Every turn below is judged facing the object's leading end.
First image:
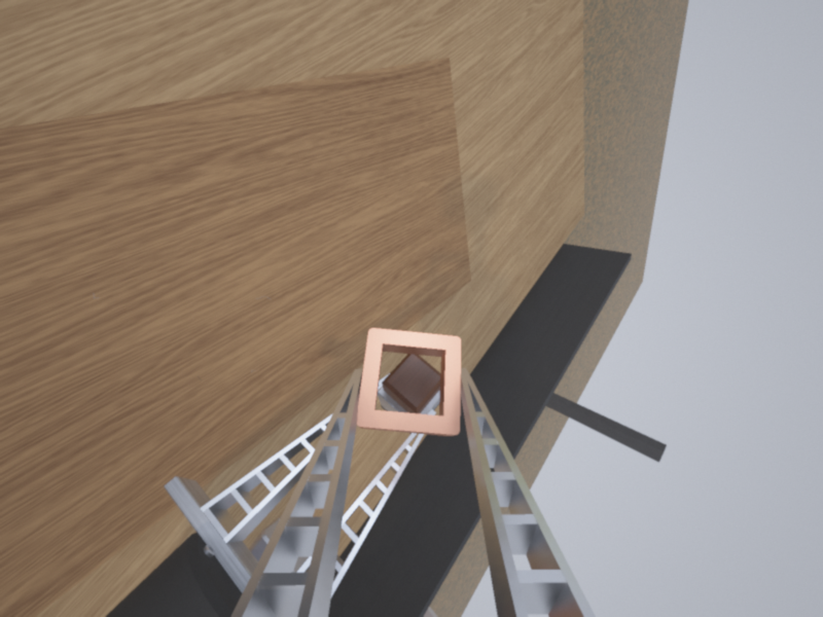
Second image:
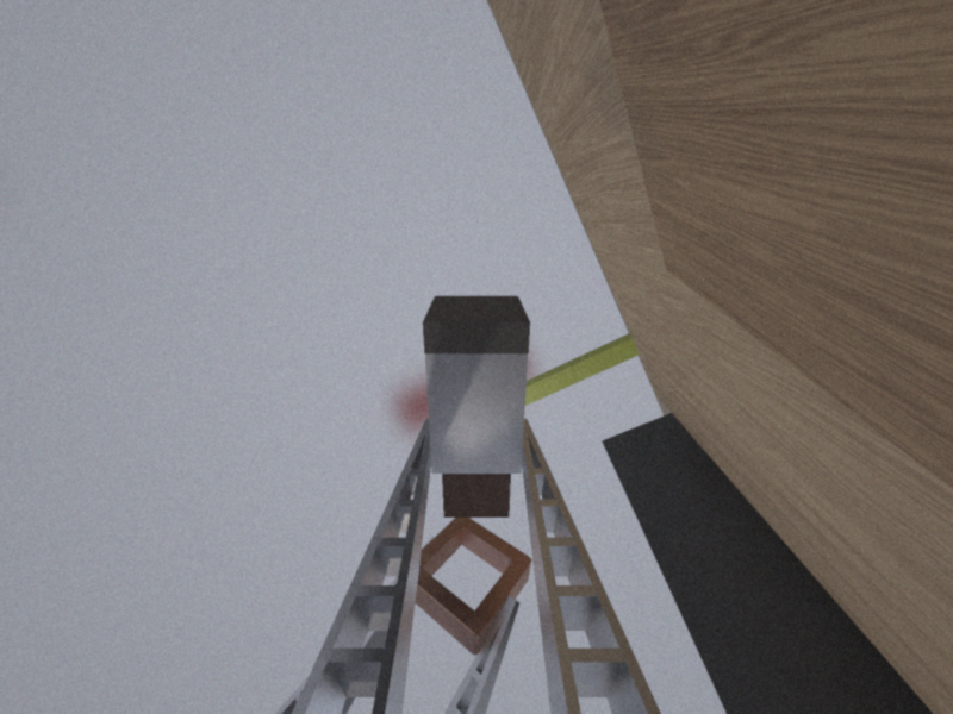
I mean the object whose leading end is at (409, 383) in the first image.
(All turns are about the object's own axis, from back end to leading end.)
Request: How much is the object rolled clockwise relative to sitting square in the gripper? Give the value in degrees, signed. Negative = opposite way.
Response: -4.8
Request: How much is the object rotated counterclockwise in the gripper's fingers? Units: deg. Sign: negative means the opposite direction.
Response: +4.8
